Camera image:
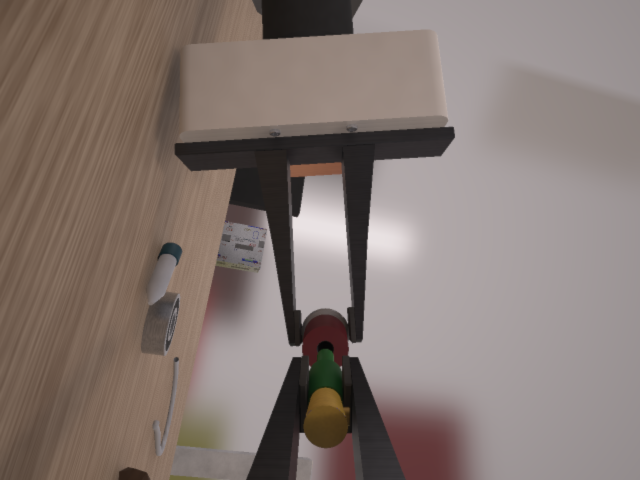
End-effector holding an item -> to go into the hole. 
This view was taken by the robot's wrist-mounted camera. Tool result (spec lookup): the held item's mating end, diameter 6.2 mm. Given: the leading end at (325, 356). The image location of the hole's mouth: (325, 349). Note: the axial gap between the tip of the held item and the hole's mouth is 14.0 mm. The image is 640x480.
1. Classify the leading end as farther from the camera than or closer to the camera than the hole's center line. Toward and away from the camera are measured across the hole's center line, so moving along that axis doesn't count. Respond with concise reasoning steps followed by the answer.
Leading end at (325, 356), hole at (325, 349)
Gap along the axis ≈ 14.0 mm
Pushed straight in, it lands at (325, 343)
Its miss has a component of 5.2 px closer to the camera
Scale that way ≈ 2.46 px/mm
Offset = 5.2 / 2.46 = 2.1 mm
Final answer: closer

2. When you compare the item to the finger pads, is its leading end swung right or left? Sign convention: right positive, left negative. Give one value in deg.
0

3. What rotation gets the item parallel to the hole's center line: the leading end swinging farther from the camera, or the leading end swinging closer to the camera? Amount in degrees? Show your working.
If it were straight, the item would be seen about 21° from end-on
It's seen about 21° from end-on
Its back end leans 21 - 21 = 0°
Final answer: 0°
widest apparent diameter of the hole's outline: 16 px
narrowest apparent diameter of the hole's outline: 16 px
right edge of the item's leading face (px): (333, 356)
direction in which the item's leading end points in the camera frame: [0.02, -0.06, 1.00]
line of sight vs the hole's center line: 20°
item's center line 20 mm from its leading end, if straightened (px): (325, 380)
